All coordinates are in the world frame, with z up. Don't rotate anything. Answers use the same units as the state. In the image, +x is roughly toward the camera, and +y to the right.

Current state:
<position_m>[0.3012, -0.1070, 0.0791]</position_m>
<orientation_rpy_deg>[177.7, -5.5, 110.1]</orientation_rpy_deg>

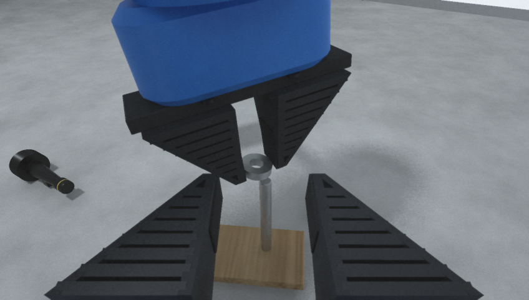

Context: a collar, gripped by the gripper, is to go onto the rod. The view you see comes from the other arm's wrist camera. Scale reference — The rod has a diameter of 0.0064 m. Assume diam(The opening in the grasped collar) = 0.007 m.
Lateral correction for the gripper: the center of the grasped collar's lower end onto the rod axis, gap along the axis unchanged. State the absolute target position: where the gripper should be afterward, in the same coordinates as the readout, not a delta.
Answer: [0.3017, -0.1023, 0.0791]
